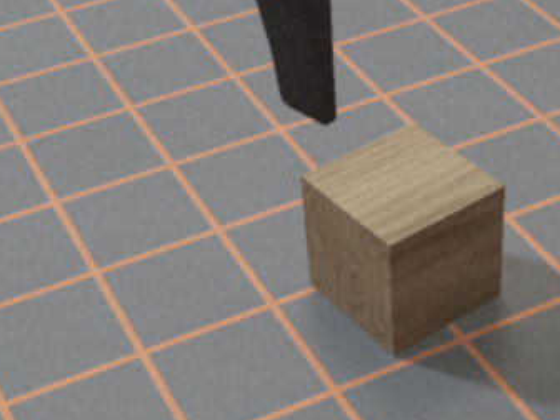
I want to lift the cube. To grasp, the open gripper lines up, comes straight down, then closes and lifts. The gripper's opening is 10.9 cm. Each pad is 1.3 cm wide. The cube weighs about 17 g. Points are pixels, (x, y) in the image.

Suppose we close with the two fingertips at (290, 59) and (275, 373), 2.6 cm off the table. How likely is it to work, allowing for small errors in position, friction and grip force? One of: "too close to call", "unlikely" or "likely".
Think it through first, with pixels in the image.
Way in: clear.
The fingers overlap it by 0.5 cm from their tips.
They only catch its edge, so the first finger pushes it aside.
Answer: unlikely
